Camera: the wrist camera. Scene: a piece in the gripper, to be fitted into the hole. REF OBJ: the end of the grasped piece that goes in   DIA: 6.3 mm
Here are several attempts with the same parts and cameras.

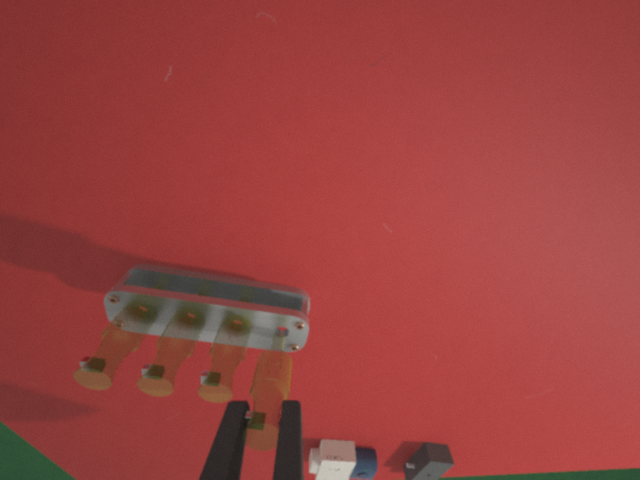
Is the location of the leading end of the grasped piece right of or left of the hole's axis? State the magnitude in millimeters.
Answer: left, 1.1 mm

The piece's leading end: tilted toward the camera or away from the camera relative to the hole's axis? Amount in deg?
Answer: away, 11.0°

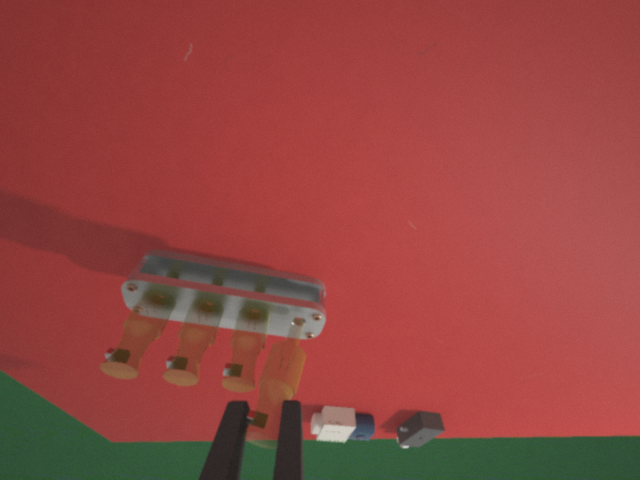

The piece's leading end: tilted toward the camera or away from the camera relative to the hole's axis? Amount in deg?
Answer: away, 1.1°

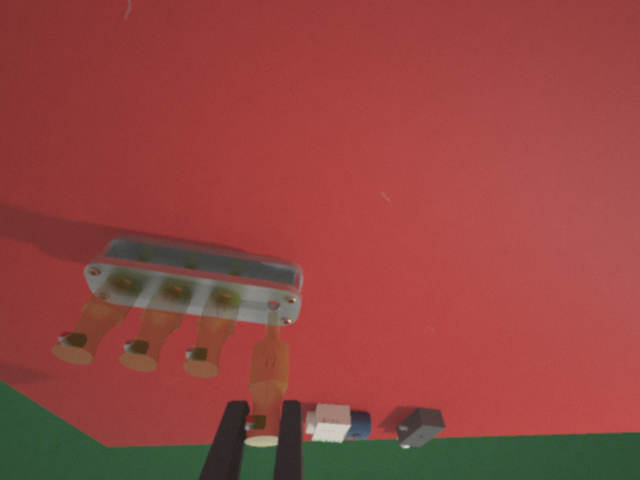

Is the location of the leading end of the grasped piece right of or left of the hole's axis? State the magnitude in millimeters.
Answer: right, 1.2 mm

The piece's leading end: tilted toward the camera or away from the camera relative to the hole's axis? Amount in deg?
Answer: toward, 3.9°

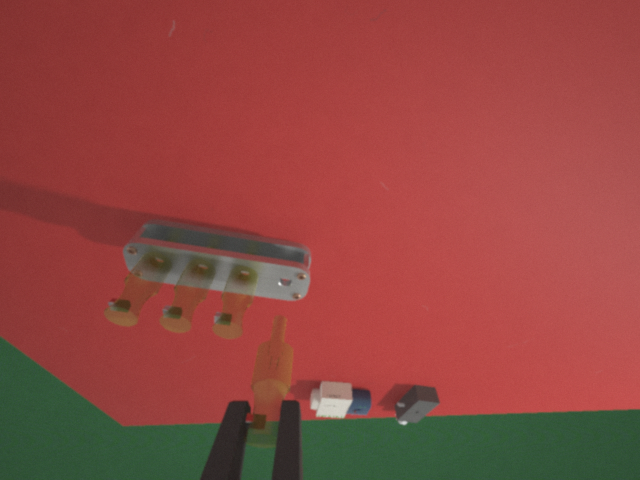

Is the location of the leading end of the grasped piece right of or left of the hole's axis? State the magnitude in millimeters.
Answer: 0.0 mm

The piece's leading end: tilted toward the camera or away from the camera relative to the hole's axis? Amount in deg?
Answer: 0.0°

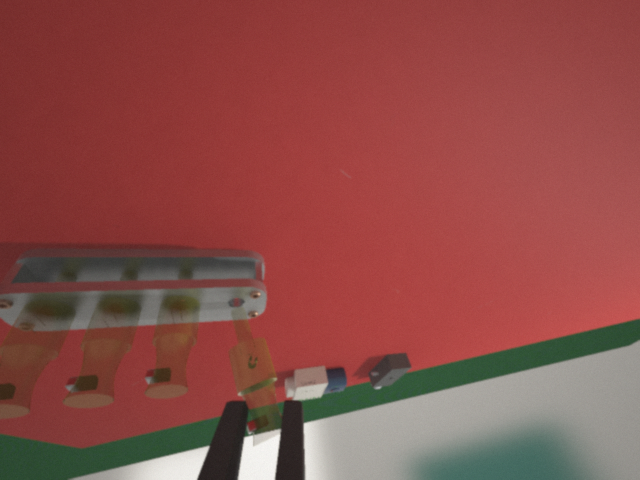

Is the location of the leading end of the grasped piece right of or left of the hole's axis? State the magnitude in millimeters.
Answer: right, 0.5 mm

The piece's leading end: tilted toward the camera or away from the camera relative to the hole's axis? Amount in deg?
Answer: toward, 7.3°

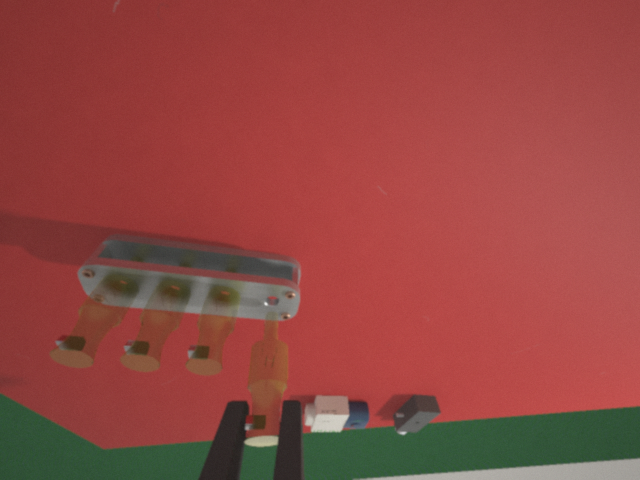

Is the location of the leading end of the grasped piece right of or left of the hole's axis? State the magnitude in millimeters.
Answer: right, 0.6 mm

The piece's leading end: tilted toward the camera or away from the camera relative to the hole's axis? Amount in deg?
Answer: toward, 3.6°

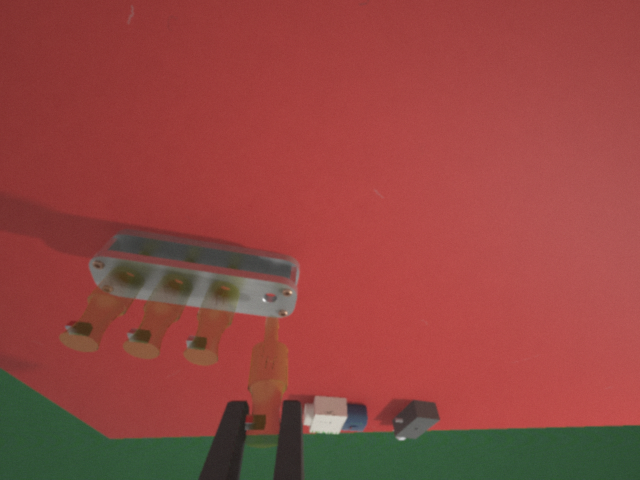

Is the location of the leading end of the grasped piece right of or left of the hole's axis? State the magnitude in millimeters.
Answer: right, 3.0 mm

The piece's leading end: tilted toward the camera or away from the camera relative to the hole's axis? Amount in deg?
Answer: away, 1.3°

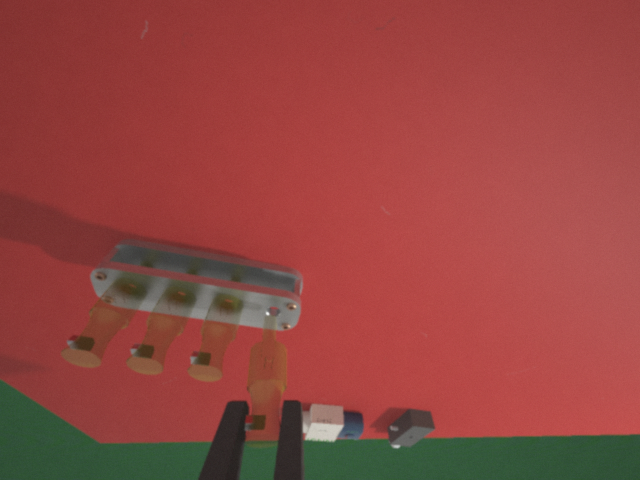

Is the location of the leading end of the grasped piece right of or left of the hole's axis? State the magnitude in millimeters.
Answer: left, 1.1 mm
